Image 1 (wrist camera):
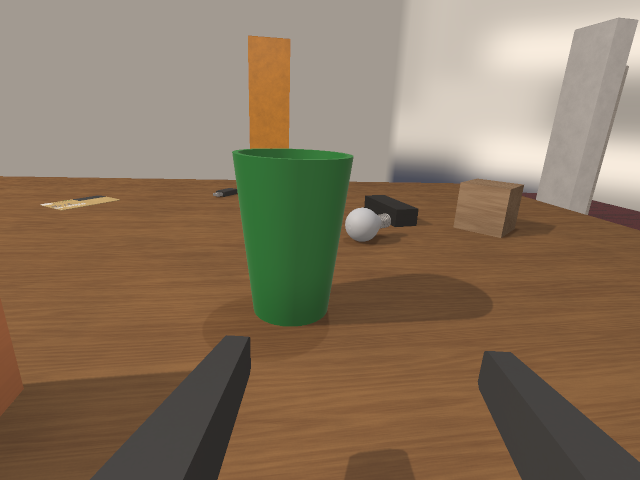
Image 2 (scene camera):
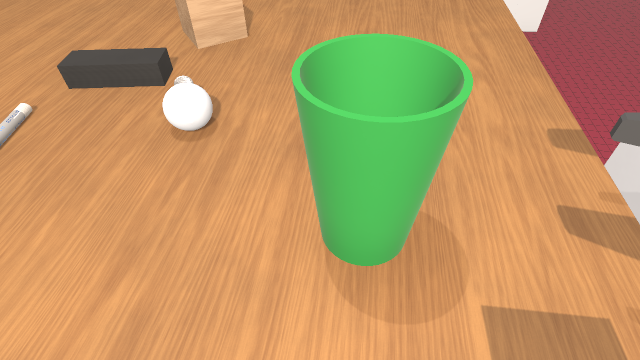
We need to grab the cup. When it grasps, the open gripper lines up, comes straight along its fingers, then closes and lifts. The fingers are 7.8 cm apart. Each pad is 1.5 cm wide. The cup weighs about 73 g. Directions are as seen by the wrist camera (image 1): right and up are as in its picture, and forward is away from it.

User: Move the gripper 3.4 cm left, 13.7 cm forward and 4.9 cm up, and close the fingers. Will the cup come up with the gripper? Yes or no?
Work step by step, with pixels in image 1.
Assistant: Open fingertips: (239, 225) and (347, 230)
Their height above the table: 5.5 cm
Way in: clear.
The fingers overlap it by 4.8 cm from their tips.
Width at the pads: 6.5 cm
Once gripped, the pads press on it about 5° from head-on.
Weight: about 73 g
Center of mass: (292, 238)
The pads can hold that.
Answer: Yes

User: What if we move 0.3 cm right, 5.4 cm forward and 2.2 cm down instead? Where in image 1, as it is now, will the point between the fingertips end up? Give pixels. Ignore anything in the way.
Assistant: (357, 367)
